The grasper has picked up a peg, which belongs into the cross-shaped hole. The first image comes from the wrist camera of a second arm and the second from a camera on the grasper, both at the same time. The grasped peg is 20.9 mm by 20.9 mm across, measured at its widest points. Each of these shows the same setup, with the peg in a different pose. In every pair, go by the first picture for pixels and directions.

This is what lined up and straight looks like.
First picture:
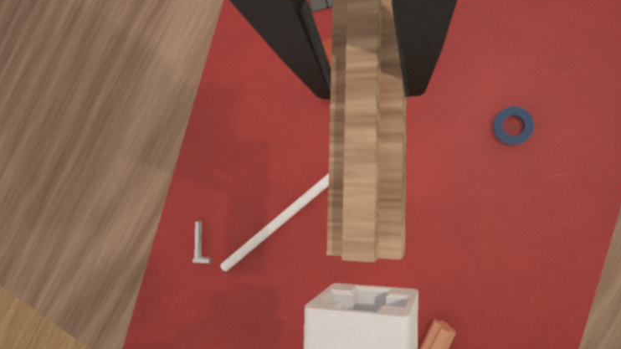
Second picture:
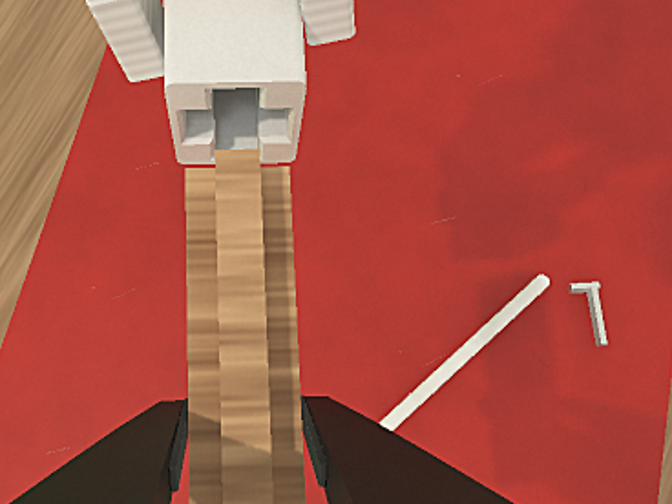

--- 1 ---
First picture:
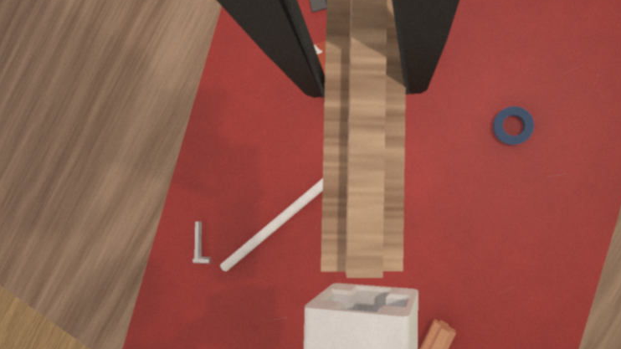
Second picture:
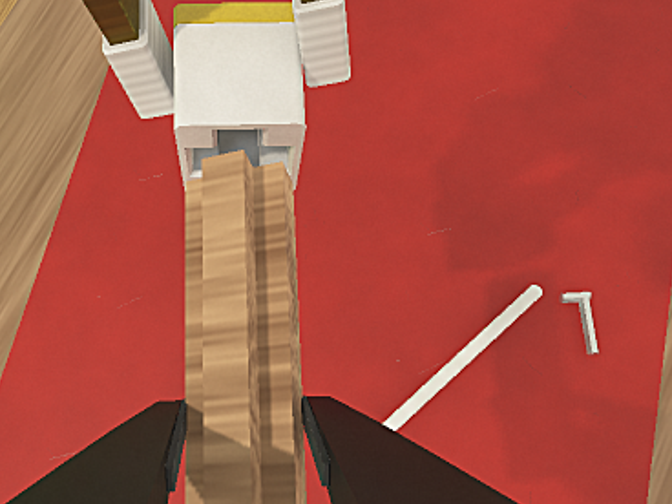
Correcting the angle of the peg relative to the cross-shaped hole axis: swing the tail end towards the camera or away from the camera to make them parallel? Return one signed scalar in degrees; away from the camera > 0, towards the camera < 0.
2
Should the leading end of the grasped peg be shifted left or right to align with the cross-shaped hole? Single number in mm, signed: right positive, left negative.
2
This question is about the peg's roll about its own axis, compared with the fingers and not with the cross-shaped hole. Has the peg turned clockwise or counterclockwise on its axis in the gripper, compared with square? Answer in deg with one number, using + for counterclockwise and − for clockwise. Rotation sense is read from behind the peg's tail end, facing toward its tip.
19

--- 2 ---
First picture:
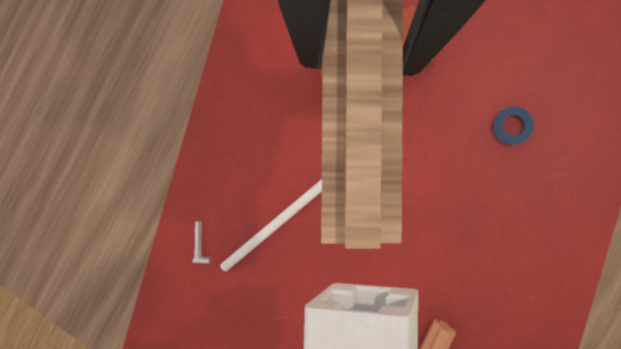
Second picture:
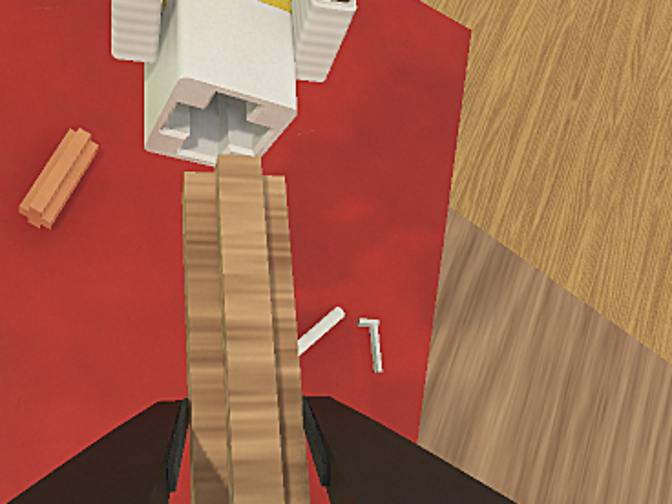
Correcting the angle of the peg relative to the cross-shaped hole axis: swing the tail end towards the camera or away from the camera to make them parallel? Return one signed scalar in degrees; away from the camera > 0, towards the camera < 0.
4
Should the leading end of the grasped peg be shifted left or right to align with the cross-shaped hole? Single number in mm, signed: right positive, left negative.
2
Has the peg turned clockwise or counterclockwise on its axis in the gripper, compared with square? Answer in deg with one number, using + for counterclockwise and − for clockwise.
-8

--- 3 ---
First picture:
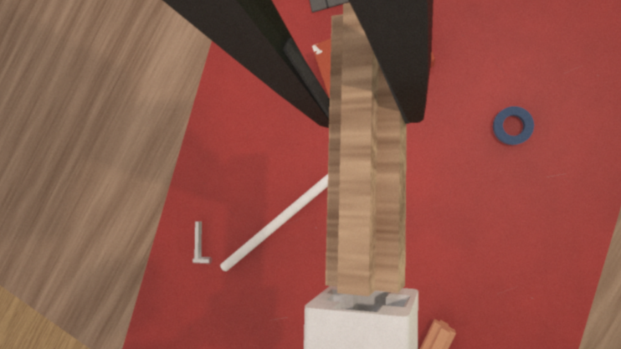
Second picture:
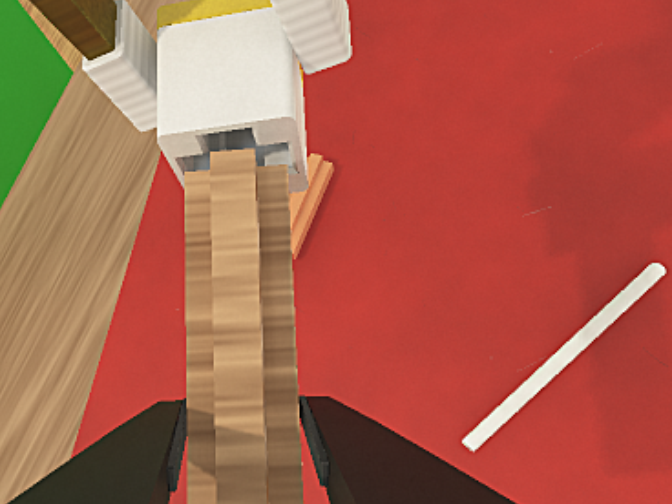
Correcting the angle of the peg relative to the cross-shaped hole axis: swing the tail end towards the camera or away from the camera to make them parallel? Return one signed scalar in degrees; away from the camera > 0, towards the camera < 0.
0
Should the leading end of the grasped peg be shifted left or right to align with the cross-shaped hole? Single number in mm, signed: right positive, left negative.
0
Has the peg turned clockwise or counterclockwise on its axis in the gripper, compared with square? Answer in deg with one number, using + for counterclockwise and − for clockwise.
6

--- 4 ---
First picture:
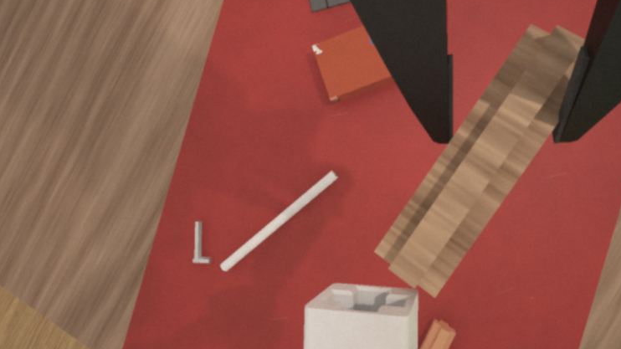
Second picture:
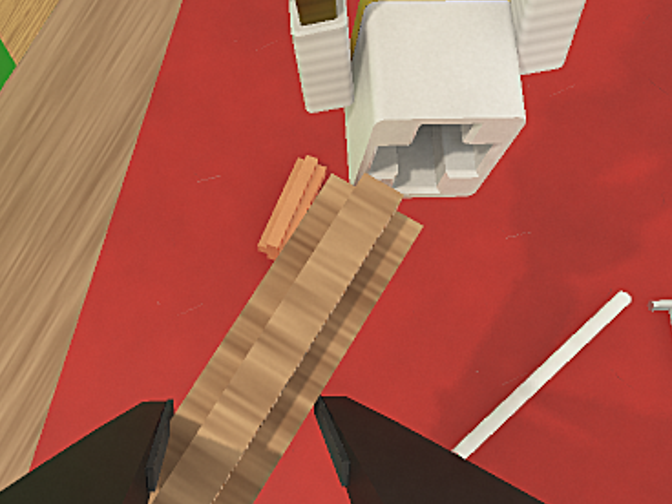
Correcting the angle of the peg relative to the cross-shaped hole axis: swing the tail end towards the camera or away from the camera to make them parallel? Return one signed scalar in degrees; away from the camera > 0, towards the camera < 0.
5
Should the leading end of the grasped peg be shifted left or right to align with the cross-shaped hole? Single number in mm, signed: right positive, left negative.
-11
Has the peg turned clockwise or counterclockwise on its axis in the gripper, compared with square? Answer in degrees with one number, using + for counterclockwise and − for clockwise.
0

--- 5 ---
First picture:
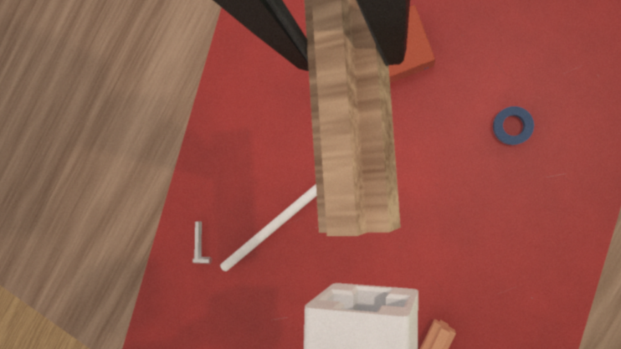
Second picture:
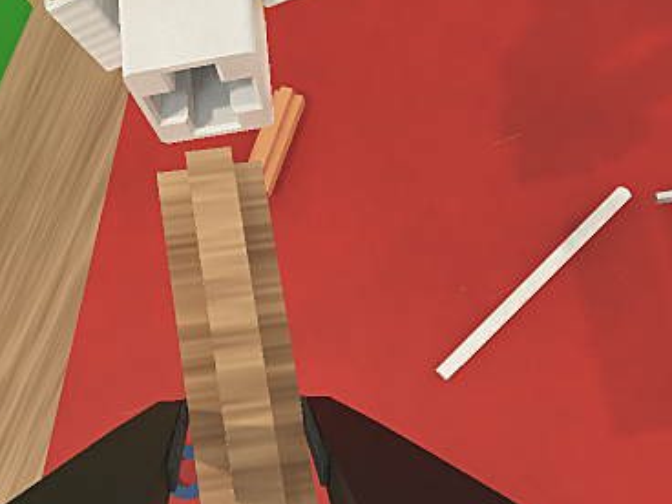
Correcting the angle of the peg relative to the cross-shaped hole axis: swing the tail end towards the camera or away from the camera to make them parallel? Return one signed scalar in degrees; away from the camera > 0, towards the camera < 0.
1
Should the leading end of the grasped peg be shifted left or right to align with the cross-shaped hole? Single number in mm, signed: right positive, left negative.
2
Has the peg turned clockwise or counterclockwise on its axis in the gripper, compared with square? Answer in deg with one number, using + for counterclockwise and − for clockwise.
-1
